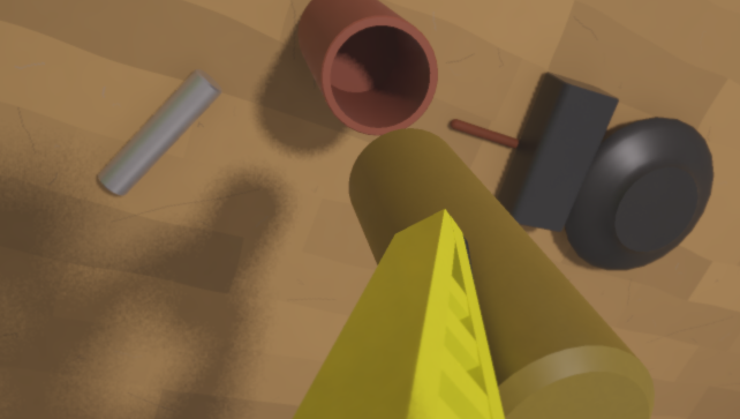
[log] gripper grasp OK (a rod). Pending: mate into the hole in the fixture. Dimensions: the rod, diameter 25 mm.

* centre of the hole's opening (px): [381, 78]
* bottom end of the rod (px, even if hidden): [403, 180]
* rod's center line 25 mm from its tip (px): [435, 231]
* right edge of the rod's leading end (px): [448, 175]
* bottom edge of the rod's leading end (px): [404, 222]
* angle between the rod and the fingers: 15.8 degrees
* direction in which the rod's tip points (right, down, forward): [-0.29, -0.48, 0.83]
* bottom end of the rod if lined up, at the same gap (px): [432, 138]
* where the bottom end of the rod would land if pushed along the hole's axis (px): [360, 111]
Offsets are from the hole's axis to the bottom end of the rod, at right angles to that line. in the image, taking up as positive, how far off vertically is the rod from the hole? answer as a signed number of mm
-8.9 mm
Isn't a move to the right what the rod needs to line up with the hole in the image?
Yes
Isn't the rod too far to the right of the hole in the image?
No
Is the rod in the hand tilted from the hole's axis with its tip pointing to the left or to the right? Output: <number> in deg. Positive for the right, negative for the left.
0.0
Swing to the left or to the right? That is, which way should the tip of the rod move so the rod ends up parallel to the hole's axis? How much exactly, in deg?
0.0 degrees
